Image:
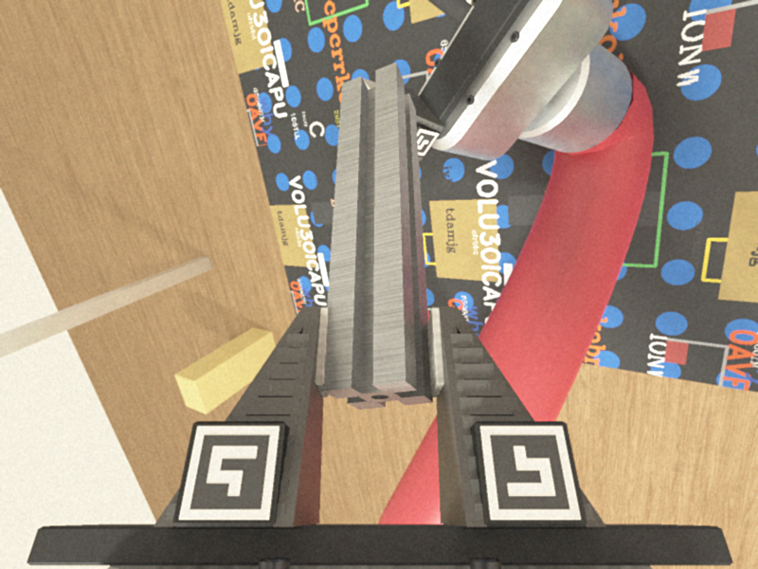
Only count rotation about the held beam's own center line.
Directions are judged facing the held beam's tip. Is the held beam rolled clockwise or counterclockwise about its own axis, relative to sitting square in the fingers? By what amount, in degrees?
Clockwise, 23°

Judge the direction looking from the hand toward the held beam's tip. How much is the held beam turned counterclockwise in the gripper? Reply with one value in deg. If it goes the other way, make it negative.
+23

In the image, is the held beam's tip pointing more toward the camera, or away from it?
Away

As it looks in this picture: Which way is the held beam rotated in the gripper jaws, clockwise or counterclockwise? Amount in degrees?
Counterclockwise, 23°
